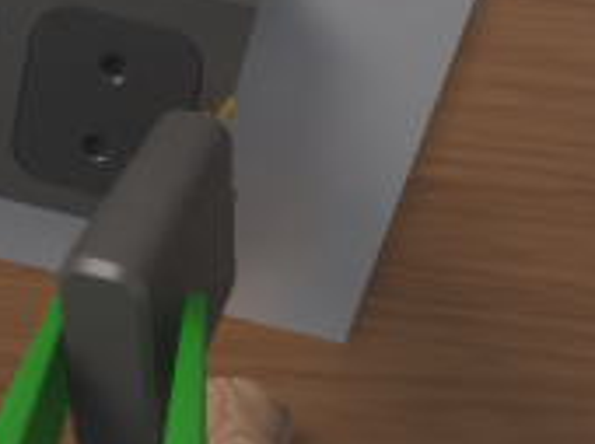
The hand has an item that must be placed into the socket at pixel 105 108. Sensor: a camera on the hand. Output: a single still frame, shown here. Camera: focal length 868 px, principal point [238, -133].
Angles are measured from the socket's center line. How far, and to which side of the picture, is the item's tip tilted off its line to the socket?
13° to the right
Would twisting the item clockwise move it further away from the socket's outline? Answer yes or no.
No
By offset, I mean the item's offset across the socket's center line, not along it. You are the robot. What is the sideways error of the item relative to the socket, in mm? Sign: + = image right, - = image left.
+24.6 mm
